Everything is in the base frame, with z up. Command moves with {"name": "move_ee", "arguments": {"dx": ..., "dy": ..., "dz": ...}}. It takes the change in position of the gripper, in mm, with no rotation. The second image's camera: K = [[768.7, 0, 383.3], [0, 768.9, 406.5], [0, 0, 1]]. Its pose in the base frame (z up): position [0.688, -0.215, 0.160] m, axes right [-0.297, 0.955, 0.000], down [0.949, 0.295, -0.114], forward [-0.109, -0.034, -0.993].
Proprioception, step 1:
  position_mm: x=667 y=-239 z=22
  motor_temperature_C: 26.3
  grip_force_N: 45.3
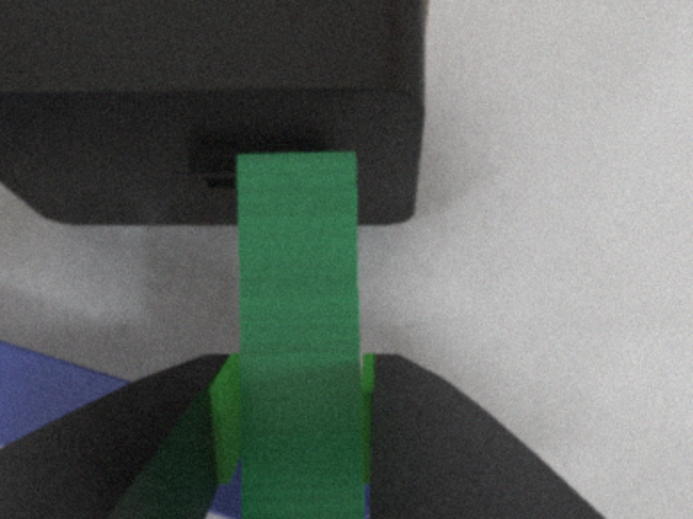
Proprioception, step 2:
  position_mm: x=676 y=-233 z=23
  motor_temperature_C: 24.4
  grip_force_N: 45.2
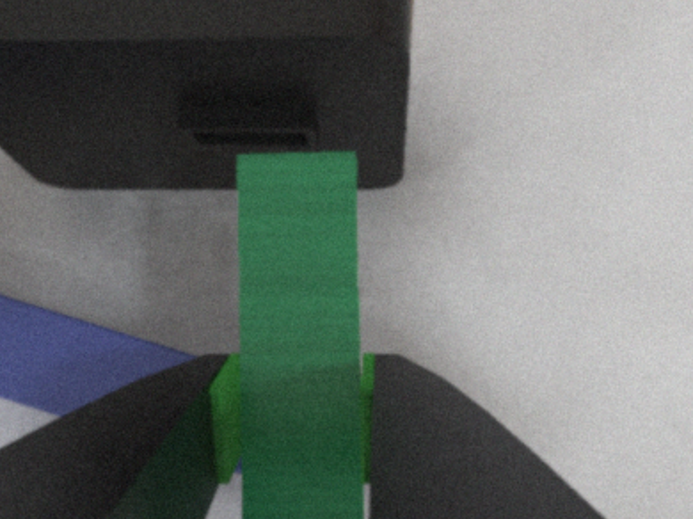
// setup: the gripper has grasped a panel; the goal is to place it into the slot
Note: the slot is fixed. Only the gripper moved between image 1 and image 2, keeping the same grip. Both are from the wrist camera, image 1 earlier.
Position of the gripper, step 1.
x=667 y=-239 z=22
